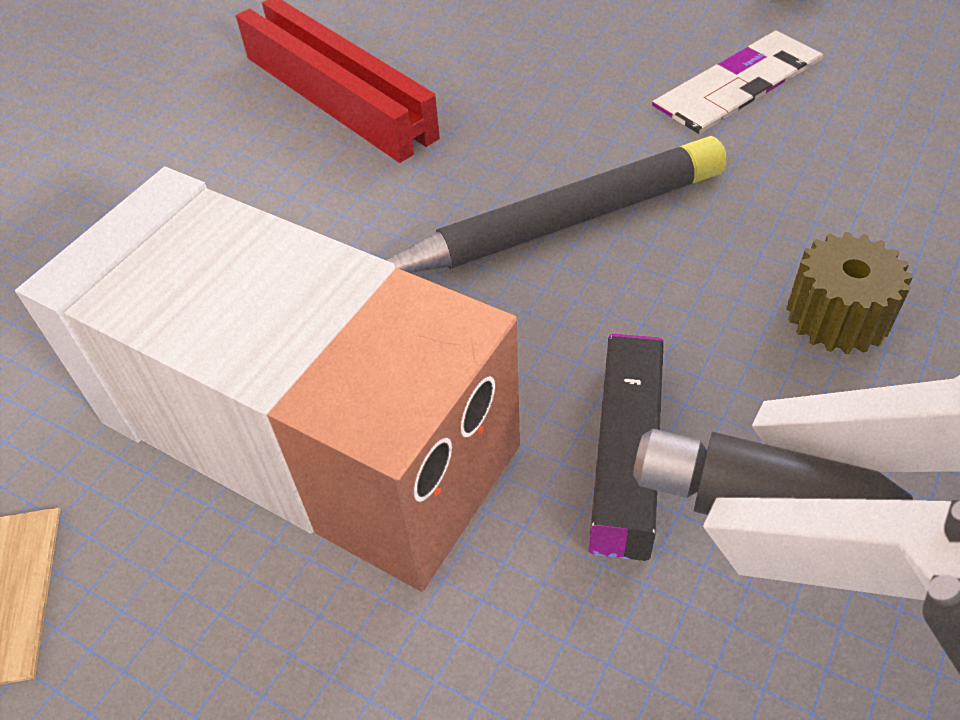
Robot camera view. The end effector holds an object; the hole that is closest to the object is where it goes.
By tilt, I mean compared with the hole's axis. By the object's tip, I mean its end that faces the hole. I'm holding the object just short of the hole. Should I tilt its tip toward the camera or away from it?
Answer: Away from the camera.

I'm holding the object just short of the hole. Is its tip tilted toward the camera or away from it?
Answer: Toward the camera.

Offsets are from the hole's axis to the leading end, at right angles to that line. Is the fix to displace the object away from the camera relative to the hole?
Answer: Yes

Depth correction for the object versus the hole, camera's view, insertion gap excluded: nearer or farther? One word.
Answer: farther

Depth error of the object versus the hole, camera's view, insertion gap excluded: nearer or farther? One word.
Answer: nearer

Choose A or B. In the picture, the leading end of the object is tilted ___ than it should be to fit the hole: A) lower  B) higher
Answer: A

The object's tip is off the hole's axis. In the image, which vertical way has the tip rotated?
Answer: Down

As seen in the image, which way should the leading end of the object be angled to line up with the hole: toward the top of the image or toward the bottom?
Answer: top

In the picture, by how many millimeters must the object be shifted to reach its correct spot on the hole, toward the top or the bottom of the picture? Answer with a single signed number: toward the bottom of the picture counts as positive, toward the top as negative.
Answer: +5 mm
